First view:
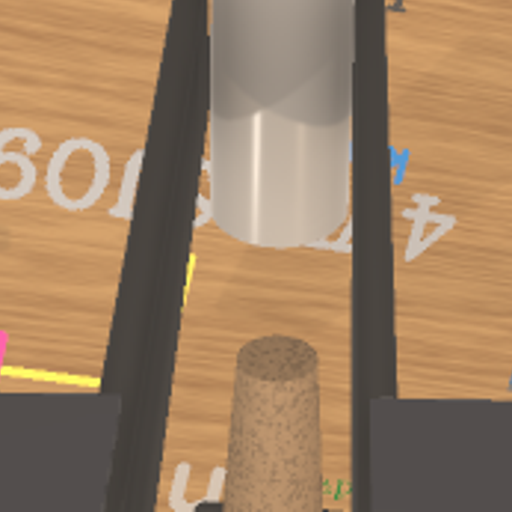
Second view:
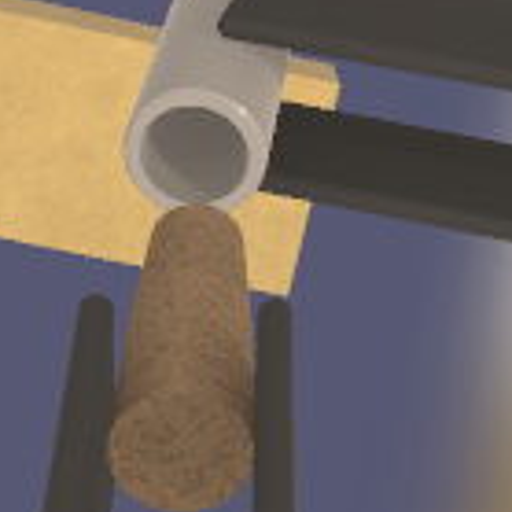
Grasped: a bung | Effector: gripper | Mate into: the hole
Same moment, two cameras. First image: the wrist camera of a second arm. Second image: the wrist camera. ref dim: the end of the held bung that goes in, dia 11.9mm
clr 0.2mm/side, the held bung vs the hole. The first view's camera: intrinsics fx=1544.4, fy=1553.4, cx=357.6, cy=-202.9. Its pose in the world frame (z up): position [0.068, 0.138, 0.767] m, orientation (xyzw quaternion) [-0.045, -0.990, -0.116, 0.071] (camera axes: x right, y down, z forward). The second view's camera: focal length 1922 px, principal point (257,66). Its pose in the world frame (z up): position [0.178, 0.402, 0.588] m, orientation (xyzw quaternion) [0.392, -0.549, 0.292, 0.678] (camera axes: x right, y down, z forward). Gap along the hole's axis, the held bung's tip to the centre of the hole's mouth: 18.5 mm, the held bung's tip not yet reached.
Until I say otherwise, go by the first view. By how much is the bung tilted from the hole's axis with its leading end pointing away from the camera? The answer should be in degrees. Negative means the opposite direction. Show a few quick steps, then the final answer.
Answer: Leading end at (277,358)
20 mm back along its center line: (272,505)
If it were straight, that would be at (274,495)
The difference has a component of 11.1 px towards the camera
At about 6.09 px/mm, that's 11.1 / 6.09 = 1.8 mm
Its rear end leans asin(1.8 / 20) = 5° that way, so its leading end points away from the camera
So: 5
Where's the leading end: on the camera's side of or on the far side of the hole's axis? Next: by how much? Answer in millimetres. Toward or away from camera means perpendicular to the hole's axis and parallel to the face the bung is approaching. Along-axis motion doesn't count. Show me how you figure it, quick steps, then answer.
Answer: The first view: leading end at (277,358), hole at (279,209)
The second view: leading end at (197,244), hole at (194,155)
Let g be the gap along the axis, d the offset away from the first view's camera, and s the offset to the right in the first view
s ≈ 0.1 mm
In the first view it looks 17.0 mm out along the axis: 0.84 g - 0.54 d = 17.0
In the second view it looks 2.8 mm across the axis (right is positive): -0.99 d + 0.14 s = 2.8
Solving: g = 18.4 mm, d = -2.8 mm
So: camera's side, 2.8 mm
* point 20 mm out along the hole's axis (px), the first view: (276,353)
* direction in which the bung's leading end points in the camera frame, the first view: [0.04, -0.97, -0.22]
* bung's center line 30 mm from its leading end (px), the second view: (183,418)
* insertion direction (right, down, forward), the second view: [0.10, -0.42, 0.90]
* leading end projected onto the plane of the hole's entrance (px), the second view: (219,160)
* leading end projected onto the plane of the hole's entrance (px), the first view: (279,223)
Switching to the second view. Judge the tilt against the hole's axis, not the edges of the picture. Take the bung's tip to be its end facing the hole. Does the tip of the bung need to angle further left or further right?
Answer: Further right
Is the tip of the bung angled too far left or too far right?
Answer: Too far left
